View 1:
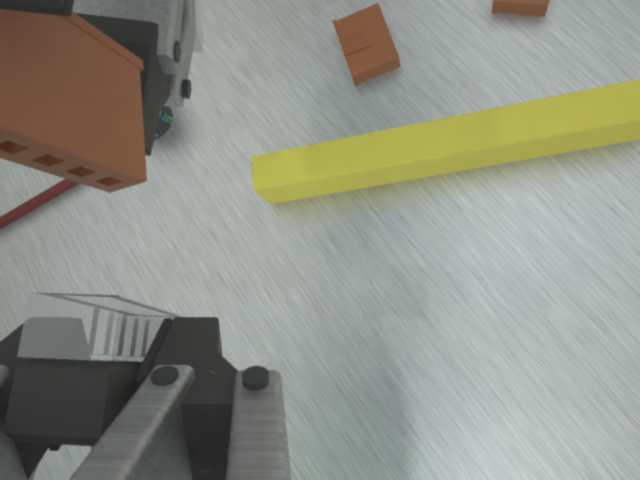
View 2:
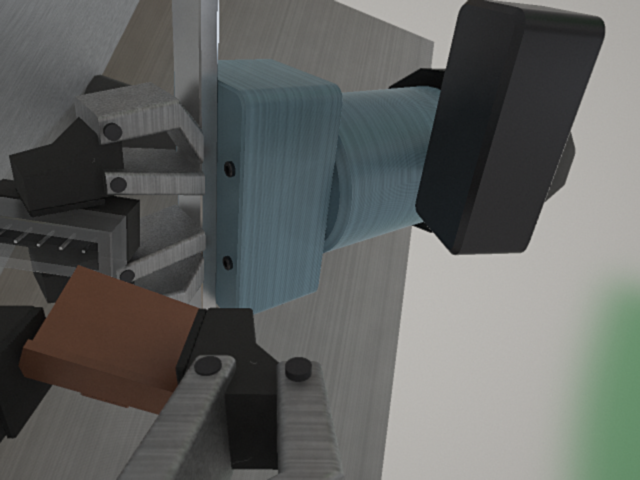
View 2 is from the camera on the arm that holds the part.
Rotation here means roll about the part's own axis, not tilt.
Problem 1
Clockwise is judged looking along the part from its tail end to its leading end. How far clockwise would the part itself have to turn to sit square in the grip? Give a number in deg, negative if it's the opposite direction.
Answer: -27

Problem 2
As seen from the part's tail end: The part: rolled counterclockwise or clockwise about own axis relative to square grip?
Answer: clockwise

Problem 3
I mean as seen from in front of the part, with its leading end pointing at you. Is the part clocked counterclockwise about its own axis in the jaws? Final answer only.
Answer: yes

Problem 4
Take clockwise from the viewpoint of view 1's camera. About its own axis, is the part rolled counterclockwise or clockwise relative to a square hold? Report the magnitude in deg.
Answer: counterclockwise, 27°
